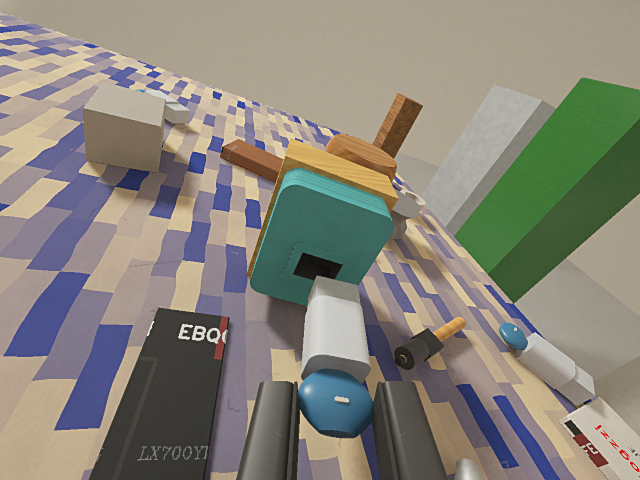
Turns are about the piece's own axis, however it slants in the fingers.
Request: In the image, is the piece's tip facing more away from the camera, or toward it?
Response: away
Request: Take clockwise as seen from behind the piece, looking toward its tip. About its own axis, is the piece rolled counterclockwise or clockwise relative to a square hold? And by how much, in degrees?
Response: 17° clockwise
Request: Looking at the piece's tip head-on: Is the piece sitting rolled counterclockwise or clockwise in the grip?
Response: counterclockwise
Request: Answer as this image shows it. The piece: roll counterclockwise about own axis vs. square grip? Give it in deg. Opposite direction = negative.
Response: -17
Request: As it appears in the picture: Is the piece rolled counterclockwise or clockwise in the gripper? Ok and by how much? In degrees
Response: 17° clockwise
